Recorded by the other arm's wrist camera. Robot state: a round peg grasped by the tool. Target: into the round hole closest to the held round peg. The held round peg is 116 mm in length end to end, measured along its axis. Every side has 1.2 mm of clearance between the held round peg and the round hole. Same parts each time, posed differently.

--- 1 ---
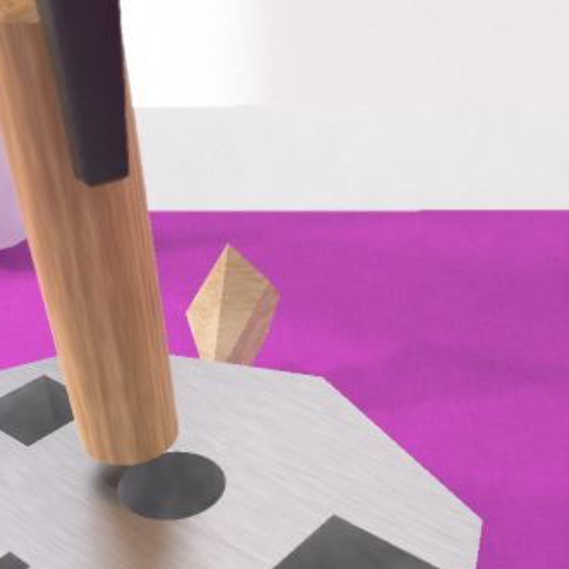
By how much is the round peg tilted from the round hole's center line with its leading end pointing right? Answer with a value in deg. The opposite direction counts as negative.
1.9
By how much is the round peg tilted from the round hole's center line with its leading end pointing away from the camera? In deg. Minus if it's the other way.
3.1
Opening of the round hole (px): (172, 484)
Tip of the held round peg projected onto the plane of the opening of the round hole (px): (133, 456)

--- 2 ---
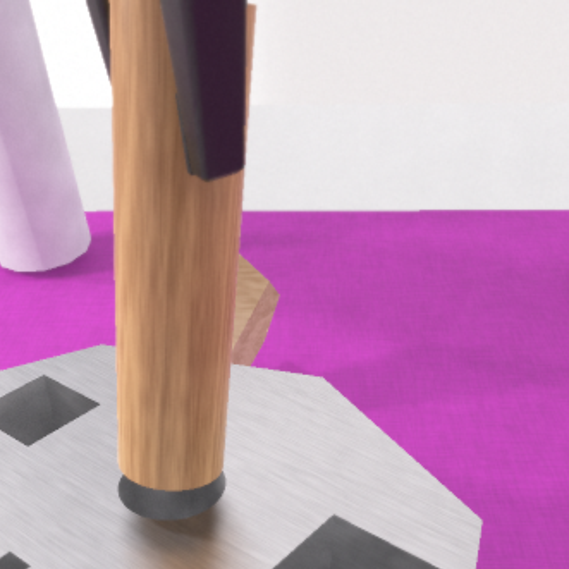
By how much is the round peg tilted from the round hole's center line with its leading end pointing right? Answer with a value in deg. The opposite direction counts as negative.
-7.0
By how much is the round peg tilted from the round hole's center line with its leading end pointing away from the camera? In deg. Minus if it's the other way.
-6.0
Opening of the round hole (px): (172, 484)
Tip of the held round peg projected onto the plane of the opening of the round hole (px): (174, 490)

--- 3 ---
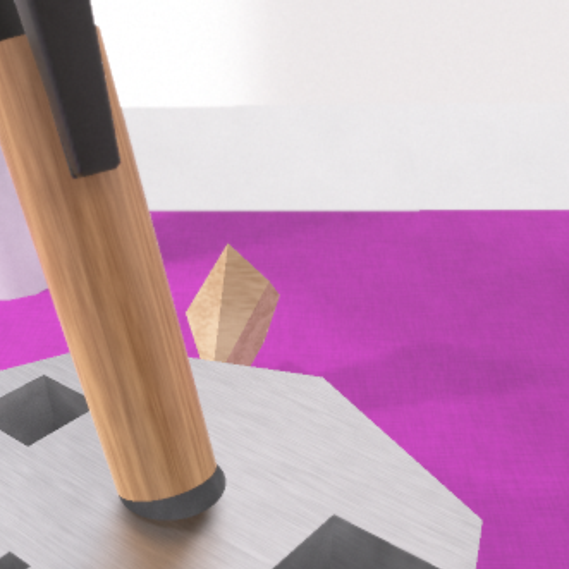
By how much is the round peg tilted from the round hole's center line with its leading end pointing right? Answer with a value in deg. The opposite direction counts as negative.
9.0
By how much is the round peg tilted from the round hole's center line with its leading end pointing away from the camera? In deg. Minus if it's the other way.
-15.7
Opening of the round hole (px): (172, 484)
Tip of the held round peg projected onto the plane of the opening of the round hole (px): (168, 488)
